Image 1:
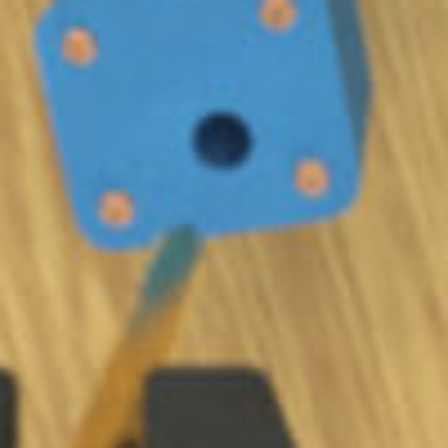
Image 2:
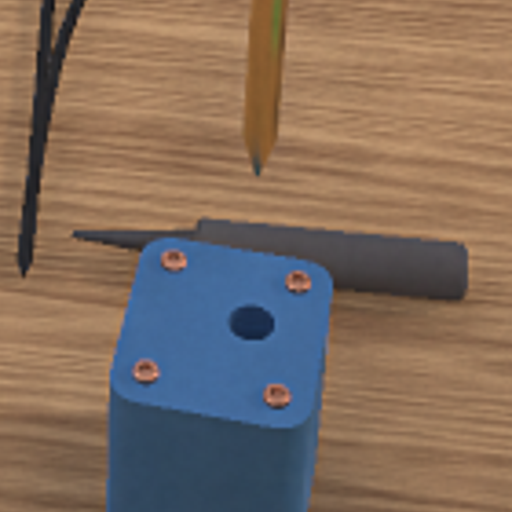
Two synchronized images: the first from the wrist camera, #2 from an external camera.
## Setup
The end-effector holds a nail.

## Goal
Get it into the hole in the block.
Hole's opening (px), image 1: (222, 141)
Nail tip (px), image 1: (190, 226)
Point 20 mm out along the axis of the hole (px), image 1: (201, 197)
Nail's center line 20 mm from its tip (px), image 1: (162, 300)
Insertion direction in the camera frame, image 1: [0.15, -0.25, 0.96]
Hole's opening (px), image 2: (251, 322)
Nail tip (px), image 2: (257, 174)
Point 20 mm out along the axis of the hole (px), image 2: (258, 231)
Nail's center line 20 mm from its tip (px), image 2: (264, 73)
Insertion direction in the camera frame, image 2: [0.00, 0.84, 0.54]
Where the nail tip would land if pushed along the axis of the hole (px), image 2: (247, 320)
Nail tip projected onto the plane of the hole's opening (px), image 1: (224, 134)

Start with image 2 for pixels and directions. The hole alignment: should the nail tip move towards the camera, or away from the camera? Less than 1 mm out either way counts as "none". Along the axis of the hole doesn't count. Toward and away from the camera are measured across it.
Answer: none

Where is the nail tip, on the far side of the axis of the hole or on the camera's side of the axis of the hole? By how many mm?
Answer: 0.5 mm to the far side
